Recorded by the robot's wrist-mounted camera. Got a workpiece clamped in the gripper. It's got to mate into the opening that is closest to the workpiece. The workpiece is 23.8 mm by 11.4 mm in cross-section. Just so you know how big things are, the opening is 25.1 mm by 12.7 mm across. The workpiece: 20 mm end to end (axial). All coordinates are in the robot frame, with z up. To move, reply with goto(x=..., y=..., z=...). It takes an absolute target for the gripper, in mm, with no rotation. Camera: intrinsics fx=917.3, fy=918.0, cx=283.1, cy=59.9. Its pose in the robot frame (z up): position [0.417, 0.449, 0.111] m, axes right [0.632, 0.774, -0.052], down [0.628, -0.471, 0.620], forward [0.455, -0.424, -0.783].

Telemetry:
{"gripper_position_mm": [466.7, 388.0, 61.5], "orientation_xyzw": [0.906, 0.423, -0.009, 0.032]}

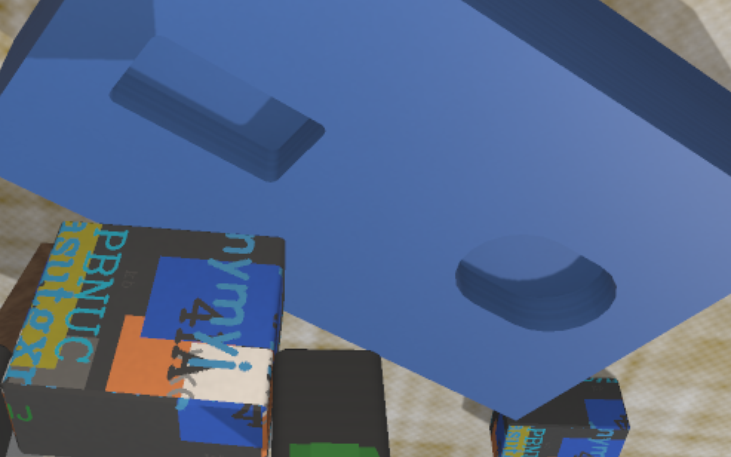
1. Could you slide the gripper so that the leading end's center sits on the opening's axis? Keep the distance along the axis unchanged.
goto(x=465.9, y=391.8, z=61.5)
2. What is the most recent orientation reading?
[0.906, 0.423, -0.009, 0.032]
